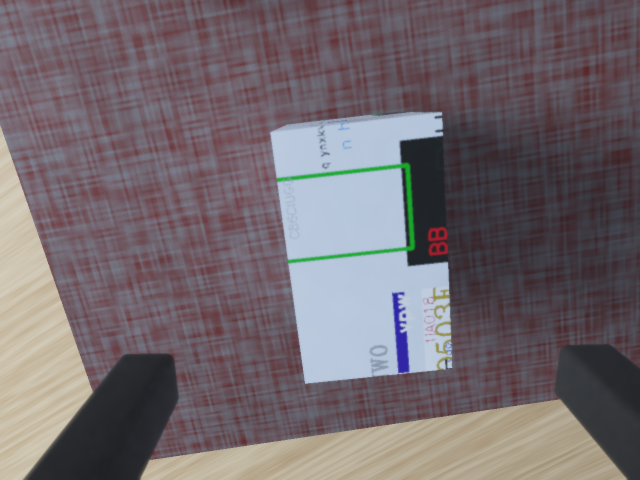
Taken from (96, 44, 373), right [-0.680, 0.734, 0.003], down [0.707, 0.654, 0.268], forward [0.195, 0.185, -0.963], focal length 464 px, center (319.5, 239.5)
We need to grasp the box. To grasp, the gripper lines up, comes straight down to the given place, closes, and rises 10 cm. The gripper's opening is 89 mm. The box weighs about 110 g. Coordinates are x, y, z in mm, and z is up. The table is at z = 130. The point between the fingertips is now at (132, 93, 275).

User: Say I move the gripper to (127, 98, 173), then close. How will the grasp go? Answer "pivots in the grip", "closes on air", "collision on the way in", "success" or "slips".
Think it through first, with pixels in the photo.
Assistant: Open fingertips: (259, 250) and (457, 246)
Their height above the table: 43 mm
Way in: clear.
The fingers overlap it by 44 mm from their tips.
Width at the pads: 56 mm
Once gripped, the pads press on it about 5° from head-on.
Weight: about 110 g
Center of mass: (357, 228), 9 mm horizontally from the middle of where it's gripped
The pads can hold that.
Answer: success

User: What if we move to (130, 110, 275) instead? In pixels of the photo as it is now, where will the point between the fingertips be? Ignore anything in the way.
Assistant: (422, 408)

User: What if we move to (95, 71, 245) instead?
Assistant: (392, 176)

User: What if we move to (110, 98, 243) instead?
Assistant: (419, 273)

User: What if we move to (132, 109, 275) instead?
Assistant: (414, 412)

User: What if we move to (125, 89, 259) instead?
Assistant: (367, 310)

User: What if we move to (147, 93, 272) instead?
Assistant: (323, 404)
